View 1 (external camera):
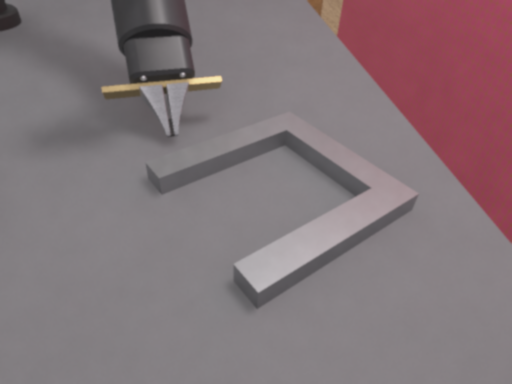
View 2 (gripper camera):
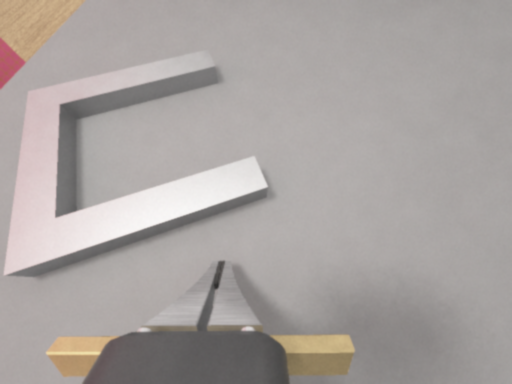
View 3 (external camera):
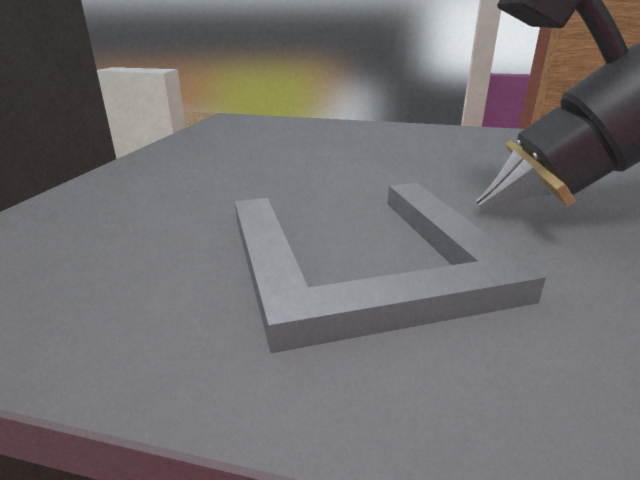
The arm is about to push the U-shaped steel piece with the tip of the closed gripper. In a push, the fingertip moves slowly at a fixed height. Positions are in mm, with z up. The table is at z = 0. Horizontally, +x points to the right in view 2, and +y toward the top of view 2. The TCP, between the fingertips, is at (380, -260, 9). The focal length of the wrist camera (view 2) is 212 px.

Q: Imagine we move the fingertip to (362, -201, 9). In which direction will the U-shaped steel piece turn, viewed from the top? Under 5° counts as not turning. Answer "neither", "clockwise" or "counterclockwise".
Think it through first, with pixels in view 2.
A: The push goes from (222, 263) to (202, 173).
In view 2, it goes mostly up.
The center of mass is at (117, 146).
The push's line passes right of the center of mass.
Pushing up, right of the center of mass, turns it counterclockwise.
Answer: counterclockwise
